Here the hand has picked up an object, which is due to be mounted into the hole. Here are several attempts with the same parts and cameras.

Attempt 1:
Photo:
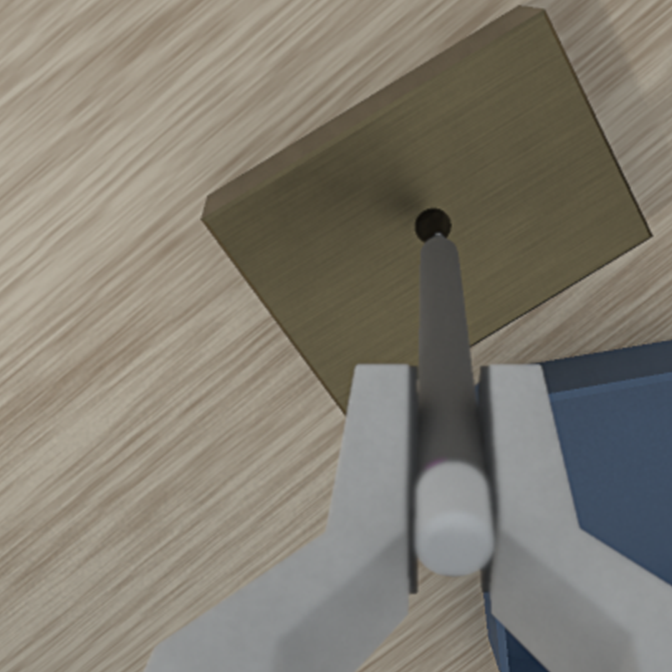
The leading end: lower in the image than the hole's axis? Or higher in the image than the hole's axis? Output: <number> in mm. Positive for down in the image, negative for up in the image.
0.0
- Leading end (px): (438, 234)
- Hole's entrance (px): (433, 226)
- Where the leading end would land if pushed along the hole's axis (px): (433, 226)
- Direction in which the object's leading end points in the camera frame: [-0.07, -0.39, 0.92]

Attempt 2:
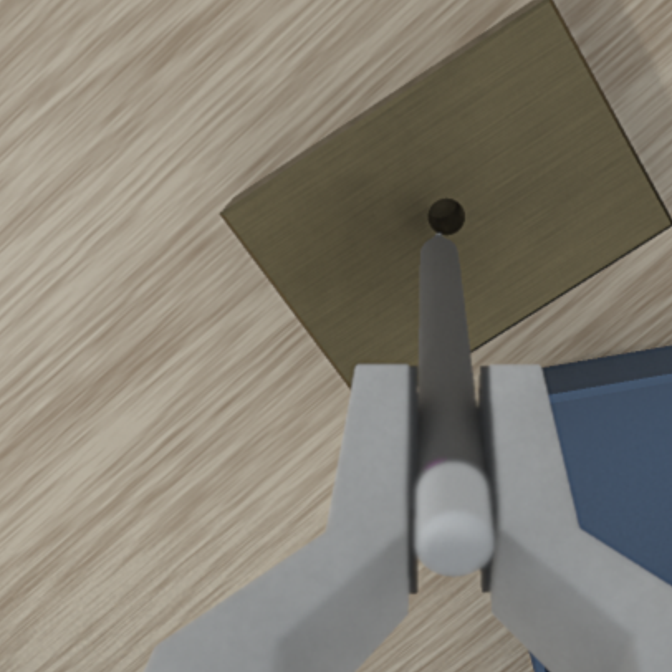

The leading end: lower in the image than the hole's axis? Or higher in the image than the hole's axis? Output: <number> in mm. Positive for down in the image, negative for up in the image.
2.6
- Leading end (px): (438, 234)
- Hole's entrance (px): (446, 216)
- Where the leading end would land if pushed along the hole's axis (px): (435, 227)
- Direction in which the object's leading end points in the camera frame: [-0.07, -0.39, 0.92]

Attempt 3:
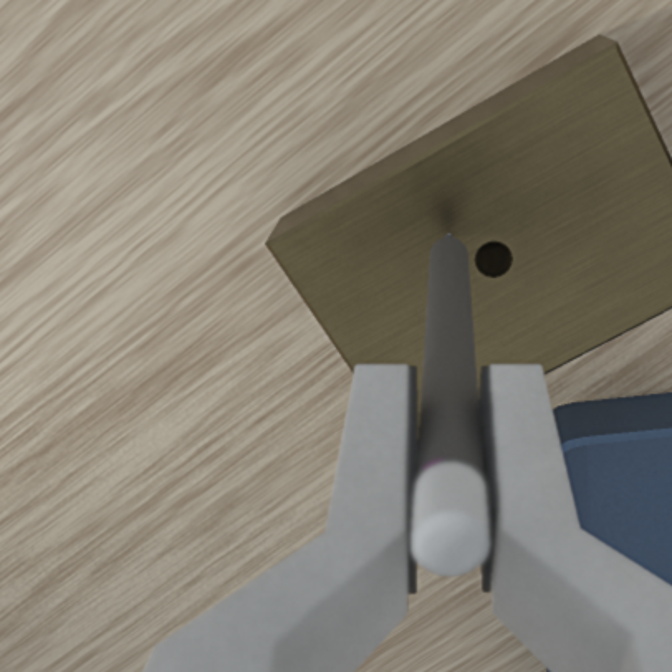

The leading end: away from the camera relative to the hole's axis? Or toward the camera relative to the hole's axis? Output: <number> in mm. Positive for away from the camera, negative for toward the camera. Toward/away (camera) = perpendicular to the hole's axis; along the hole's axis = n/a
-7.4
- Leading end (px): (449, 234)
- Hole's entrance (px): (493, 259)
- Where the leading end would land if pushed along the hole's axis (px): (449, 234)
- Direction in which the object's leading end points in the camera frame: [-0.04, -0.39, 0.92]

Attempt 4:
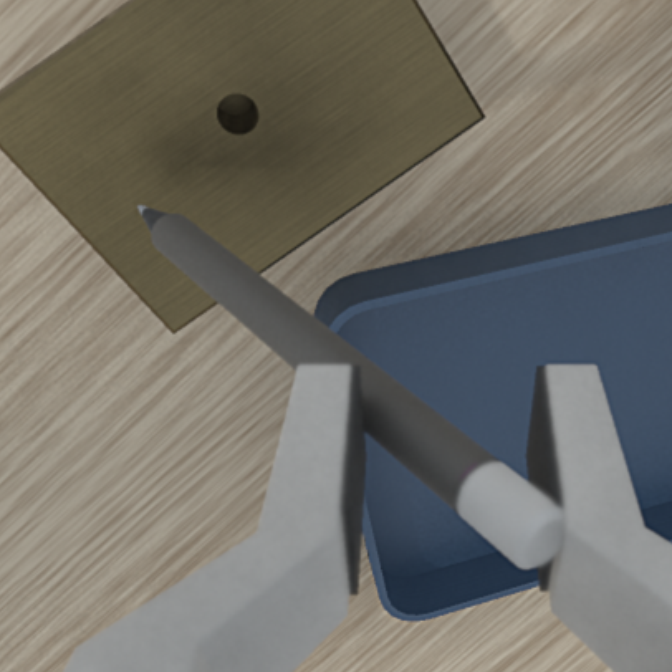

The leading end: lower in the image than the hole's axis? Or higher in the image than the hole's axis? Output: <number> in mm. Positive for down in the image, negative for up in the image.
14.4
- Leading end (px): (139, 206)
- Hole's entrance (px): (237, 114)
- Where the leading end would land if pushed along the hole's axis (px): (143, 185)
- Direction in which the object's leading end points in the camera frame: [-0.63, -0.42, 0.65]

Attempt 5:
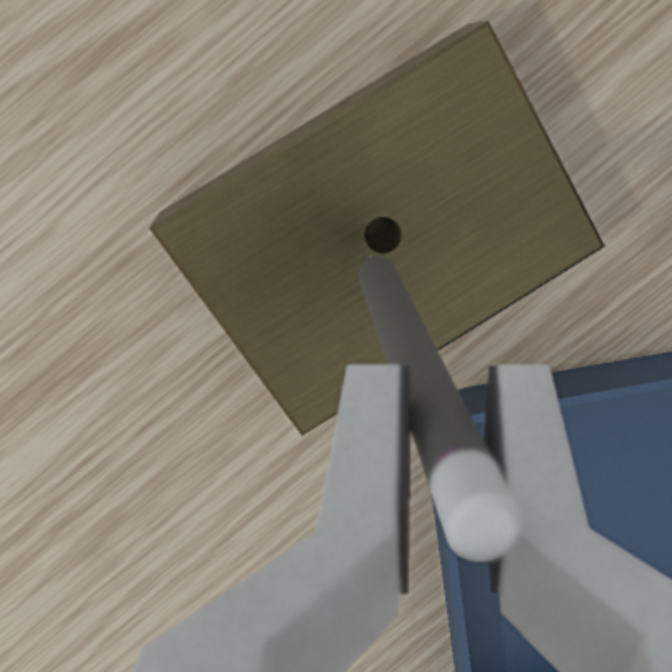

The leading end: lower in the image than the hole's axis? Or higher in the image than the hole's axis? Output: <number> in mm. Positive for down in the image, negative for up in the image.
3.4
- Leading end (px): (370, 257)
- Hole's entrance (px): (383, 235)
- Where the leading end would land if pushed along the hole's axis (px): (366, 249)
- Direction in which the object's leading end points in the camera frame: [-0.22, -0.33, 0.92]

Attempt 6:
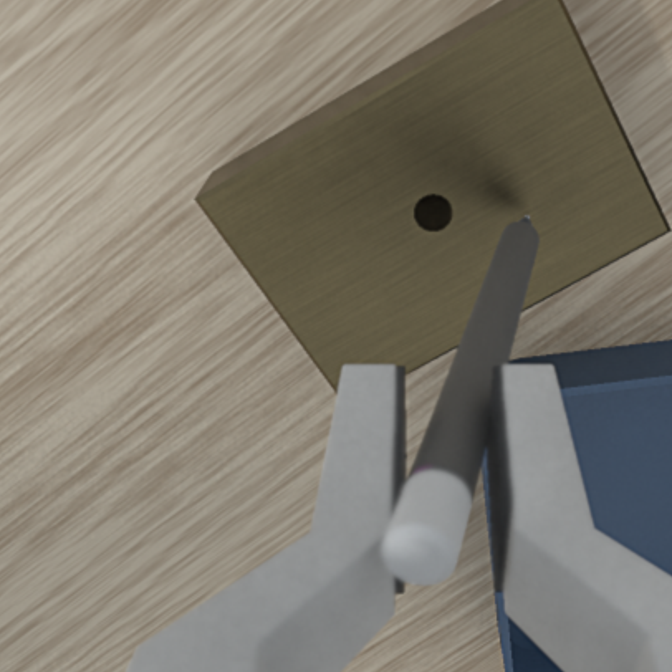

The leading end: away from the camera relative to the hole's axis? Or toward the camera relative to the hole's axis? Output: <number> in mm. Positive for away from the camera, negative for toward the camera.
7.1
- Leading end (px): (527, 216)
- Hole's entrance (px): (433, 213)
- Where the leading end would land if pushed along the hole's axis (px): (525, 213)
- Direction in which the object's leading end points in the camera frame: [0.13, -0.43, 0.89]

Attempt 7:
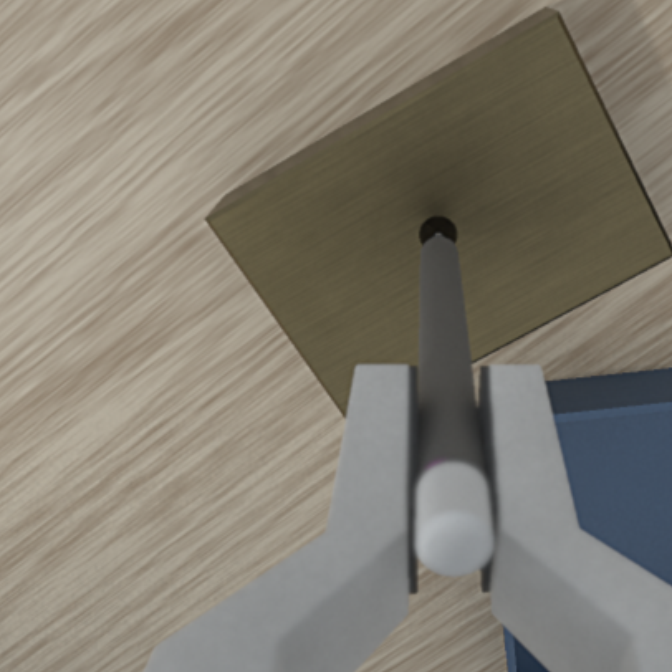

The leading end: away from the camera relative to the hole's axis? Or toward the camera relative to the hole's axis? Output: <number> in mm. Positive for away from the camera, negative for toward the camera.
0.0
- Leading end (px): (438, 234)
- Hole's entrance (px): (438, 234)
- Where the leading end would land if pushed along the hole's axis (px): (438, 234)
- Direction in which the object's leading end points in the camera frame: [-0.07, -0.39, 0.92]

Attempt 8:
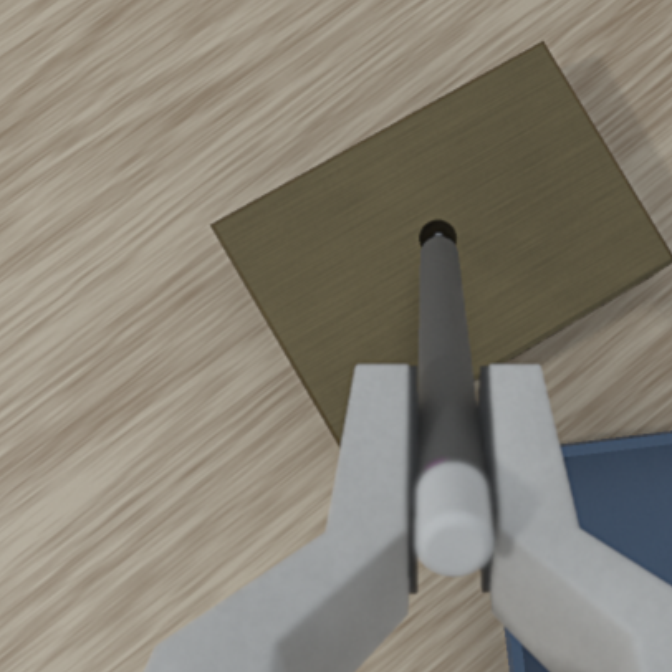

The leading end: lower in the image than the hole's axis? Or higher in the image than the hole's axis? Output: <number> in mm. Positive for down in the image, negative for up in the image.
-0.1
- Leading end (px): (438, 234)
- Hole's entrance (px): (438, 238)
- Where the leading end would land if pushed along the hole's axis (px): (438, 237)
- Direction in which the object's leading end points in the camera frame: [-0.07, -0.39, 0.92]
